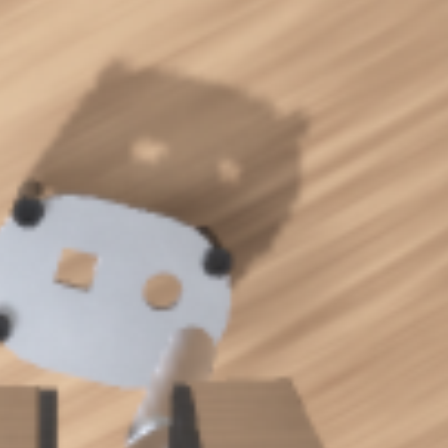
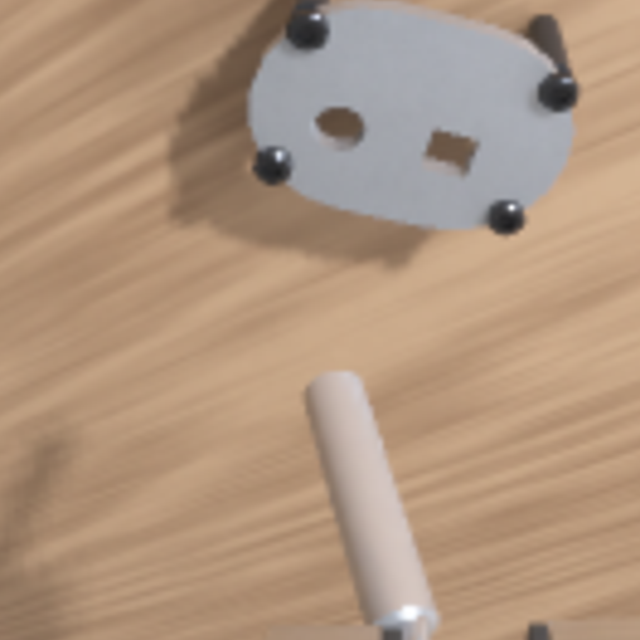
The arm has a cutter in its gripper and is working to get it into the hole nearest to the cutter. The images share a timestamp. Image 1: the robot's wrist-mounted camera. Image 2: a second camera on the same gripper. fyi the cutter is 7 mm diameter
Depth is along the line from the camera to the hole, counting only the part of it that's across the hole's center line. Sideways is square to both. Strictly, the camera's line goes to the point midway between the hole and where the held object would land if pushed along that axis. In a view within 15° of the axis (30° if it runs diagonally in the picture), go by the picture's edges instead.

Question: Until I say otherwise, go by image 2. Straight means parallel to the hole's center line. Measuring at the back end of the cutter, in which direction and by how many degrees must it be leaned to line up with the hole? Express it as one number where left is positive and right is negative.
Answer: +14°

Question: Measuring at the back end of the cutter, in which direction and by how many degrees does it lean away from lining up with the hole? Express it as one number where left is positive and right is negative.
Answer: -14°

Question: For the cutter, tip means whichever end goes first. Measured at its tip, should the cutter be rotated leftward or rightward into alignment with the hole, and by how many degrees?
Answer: Rightward, 14°

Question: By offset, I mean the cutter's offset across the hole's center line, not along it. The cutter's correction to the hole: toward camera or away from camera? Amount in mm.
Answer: Toward camera, 5 mm.

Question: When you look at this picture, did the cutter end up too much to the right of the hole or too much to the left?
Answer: right

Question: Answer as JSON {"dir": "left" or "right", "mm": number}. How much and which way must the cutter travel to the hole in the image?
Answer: {"dir": "left", "mm": 1}

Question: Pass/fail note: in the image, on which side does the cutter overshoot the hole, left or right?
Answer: Right
